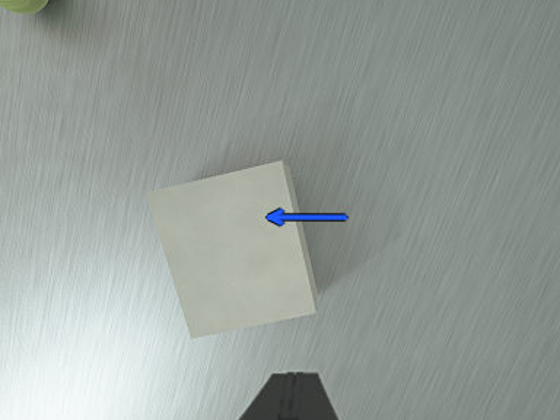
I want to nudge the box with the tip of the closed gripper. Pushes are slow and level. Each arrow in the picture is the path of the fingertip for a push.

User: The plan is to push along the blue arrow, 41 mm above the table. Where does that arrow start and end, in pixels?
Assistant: From (344, 217) to (269, 217)

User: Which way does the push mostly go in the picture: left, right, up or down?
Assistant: left

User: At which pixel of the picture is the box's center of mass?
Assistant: (242, 249)

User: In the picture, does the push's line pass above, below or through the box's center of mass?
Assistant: Above it

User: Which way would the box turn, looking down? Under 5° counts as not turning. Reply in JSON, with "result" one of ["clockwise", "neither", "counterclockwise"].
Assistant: {"result": "counterclockwise"}
